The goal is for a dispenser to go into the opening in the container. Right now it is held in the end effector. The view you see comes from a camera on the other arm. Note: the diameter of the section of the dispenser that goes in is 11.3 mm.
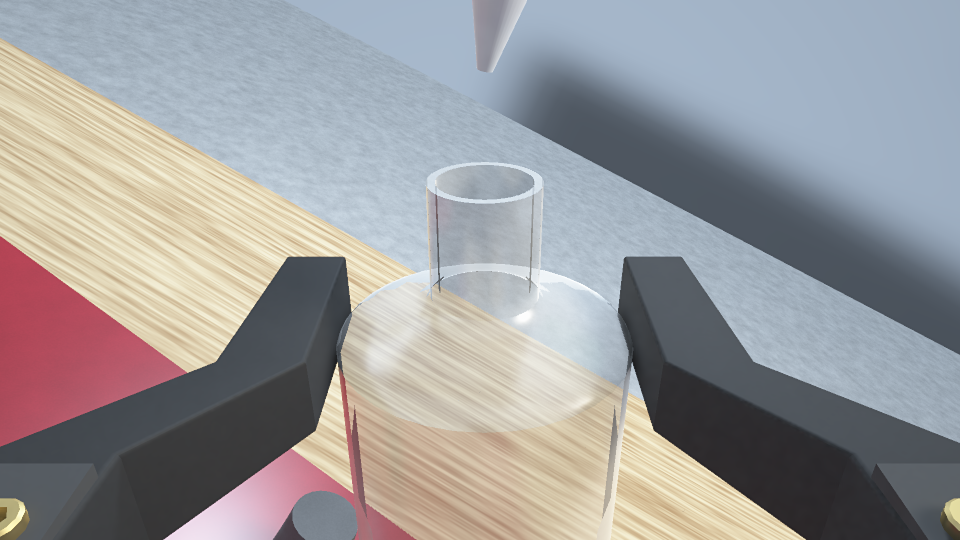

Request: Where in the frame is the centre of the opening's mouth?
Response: x=484, y=181

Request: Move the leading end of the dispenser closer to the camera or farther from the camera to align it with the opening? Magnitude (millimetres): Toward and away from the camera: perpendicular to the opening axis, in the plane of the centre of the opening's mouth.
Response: 5.1 mm closer

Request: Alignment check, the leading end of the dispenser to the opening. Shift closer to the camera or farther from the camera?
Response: closer

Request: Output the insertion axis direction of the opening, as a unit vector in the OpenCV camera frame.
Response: [0.00, 0.89, 0.46]

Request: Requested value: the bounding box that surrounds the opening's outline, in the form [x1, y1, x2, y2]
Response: [435, 165, 534, 199]

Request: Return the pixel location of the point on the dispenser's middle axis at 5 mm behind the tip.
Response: x=491, y=33

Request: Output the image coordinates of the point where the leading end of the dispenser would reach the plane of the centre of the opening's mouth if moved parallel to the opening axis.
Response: x=484, y=169

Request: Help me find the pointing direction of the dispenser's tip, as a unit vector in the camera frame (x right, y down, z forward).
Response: [-0.19, 0.87, 0.45]

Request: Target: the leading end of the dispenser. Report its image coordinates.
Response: x=484, y=70

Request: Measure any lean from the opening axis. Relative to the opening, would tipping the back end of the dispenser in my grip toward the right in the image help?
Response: No

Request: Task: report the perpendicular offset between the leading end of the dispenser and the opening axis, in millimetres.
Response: 5.1
